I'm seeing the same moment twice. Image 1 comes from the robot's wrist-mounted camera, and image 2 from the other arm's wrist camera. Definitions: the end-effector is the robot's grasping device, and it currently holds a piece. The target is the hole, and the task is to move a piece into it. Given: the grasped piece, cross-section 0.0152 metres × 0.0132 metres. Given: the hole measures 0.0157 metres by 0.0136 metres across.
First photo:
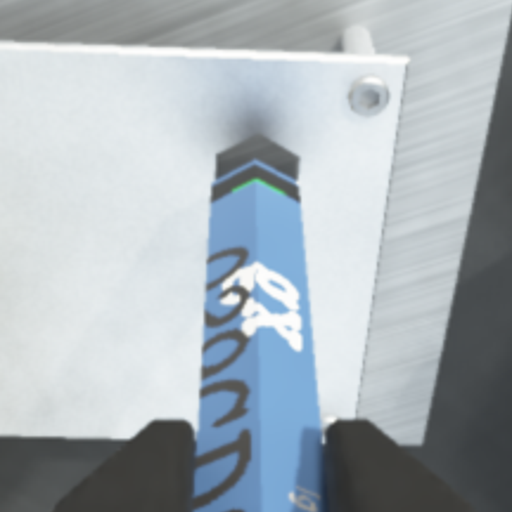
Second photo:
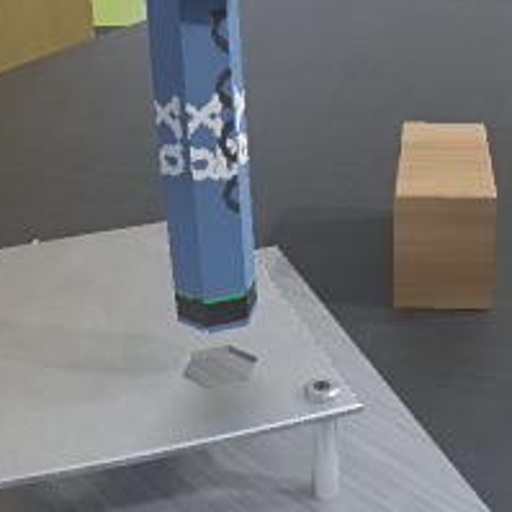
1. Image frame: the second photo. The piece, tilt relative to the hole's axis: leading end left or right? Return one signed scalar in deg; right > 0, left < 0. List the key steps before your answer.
Leading end at (218, 314)
50 mm back along its center line: (195, 42)
If it were straight, that would be at (195, 42)
The difference has a component of 0.0 px right
At about 6.14 px/mm, that's 0.0 / 6.14 = 0.0 mm
Its tail end leans asin(0.0 / 50) = 0° that way
Answer: 0
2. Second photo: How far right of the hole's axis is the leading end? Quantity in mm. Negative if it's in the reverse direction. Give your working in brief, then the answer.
Leading end at (218, 314), hole at (217, 365)
Gap along the axis ≈ 10.7 mm
Pushed straight in, it lands at (222, 363)
Its miss has a component of 5.6 px right
Scale that way ≈ 5.32 px/mm
Offset = 5.6 / 5.32 = 1.1 mm
Answer: +1.1
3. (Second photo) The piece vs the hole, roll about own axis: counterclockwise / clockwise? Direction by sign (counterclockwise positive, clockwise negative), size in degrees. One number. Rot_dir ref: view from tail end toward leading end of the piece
+2
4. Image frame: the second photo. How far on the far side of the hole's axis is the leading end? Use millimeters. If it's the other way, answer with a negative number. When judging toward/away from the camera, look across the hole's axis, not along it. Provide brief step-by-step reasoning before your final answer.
The second photo: leading end at (218, 314), hole at (217, 365)
The first photo: leading end at (254, 204), hole at (256, 177)
Let g be the gap along the axis, d the offset away from the second photo's camera, and s the offset to the right in the second photo
s ≈ 1.1 mm
In the second photo it looks 9.4 mm out along the axis: 0.85 g + 0.53 d = 9.4
In the first photo it looks -0.4 mm across the axis (right is positive): -0.97 d + 0.26 s = -0.4
Solving: g = 10.6 mm, d = 0.7 mm
Answer: +0.7
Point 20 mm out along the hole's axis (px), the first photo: (258, 243)
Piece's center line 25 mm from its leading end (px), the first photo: (256, 297)
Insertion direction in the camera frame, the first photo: [0.00, -0.63, 0.77]
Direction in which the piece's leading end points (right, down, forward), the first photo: [0.00, -0.63, 0.77]
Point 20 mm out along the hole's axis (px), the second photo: (208, 270)
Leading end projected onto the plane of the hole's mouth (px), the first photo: (254, 171)
